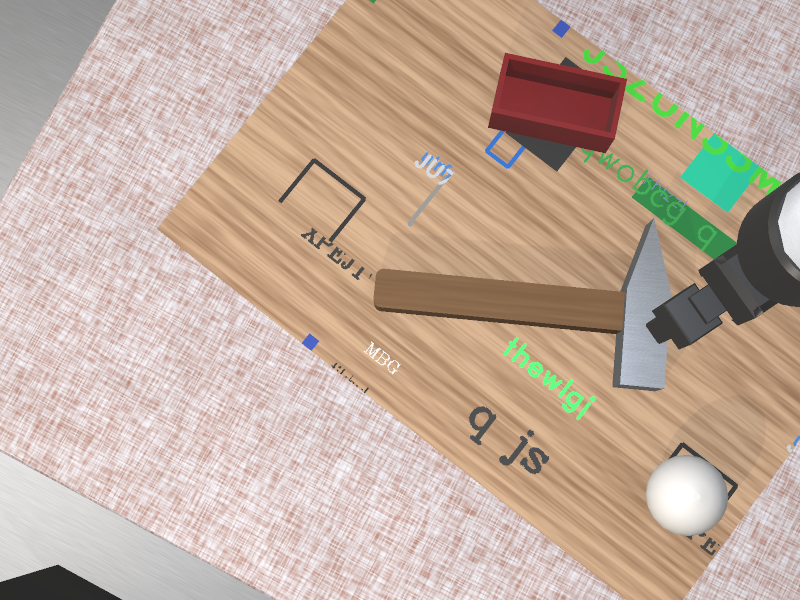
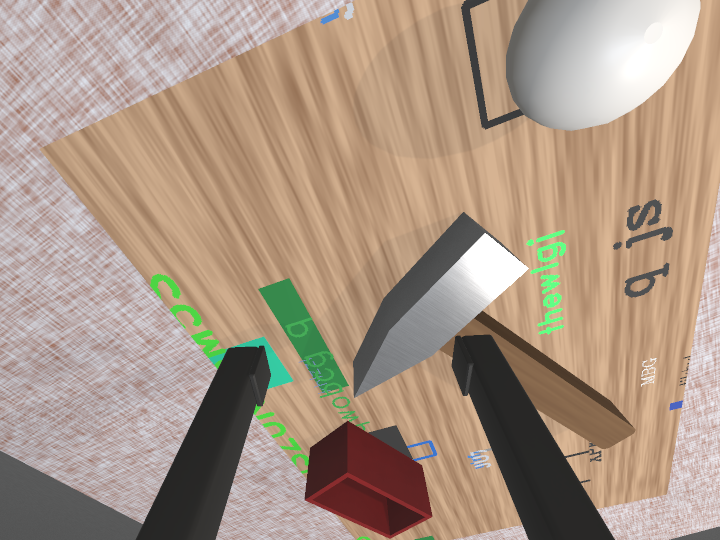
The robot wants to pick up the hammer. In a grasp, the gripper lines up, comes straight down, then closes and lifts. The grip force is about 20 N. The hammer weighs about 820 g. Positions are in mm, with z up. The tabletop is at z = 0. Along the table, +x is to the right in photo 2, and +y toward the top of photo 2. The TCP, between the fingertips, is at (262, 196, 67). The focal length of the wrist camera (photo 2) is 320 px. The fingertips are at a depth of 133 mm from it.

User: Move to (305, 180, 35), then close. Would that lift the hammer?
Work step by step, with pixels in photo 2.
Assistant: Open fingertips: (366, 336) and (510, 329)
Their height above the table: 35 mm
Way in: clear.
Between the pads: nothing. They close 3 mm short of it.
Answer: No.
